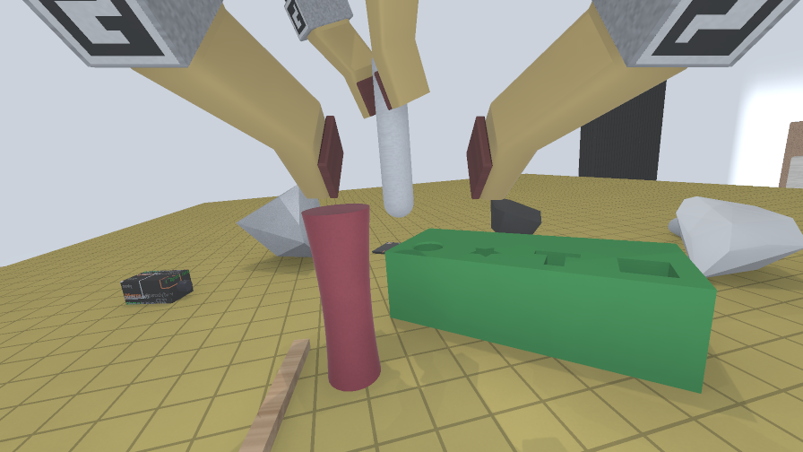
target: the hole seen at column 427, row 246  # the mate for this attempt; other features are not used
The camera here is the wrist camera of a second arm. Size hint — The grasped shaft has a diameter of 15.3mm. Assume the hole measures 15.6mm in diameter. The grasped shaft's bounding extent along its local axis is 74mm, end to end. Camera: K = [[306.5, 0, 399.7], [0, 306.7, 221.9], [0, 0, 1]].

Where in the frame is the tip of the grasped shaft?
[399, 217]
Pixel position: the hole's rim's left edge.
[413, 247]
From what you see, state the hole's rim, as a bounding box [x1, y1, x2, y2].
[413, 242, 442, 250]
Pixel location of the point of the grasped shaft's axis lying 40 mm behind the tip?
[393, 136]
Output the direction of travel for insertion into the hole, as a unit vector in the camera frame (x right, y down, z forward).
[0.07, 0.98, 0.21]
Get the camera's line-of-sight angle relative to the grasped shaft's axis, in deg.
79 degrees
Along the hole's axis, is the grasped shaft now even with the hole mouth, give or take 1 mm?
no
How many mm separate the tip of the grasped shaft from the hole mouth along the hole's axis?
17.8 mm
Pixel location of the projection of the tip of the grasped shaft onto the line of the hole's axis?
[426, 213]
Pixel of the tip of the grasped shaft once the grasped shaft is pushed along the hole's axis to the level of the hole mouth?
[402, 250]
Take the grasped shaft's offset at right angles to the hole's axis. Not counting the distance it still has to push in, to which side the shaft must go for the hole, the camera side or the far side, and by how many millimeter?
To the far side, 5.0 mm.
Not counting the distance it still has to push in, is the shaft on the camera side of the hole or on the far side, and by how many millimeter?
On the camera side, 5.0 mm.
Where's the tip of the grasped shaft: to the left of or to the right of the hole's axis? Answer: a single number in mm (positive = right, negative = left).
-13.7
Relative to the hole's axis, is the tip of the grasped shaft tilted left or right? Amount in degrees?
0 degrees
